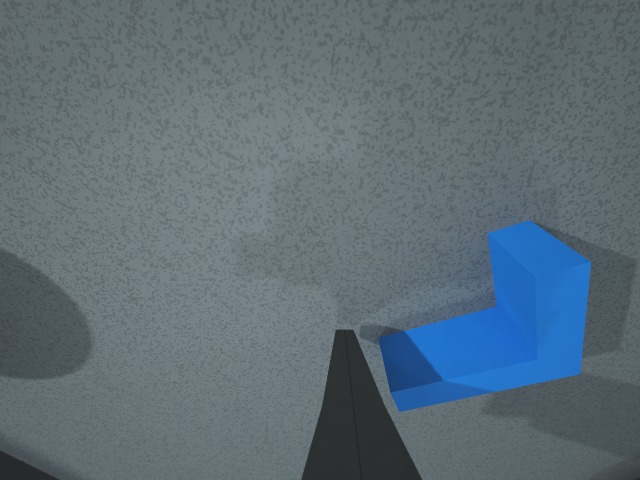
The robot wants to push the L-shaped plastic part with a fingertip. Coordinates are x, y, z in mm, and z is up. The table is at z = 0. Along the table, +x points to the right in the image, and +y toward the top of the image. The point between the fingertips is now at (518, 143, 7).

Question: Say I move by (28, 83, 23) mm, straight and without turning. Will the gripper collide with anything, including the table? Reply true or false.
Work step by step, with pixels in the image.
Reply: Path of the gripper's tip: (344, 334) to (471, 185)
Height above the table: 7 mm to 31 mm
Nothing is in the way.
Answer: false

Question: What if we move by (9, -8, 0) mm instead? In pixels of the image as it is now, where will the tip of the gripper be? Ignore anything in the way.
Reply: (360, 345)
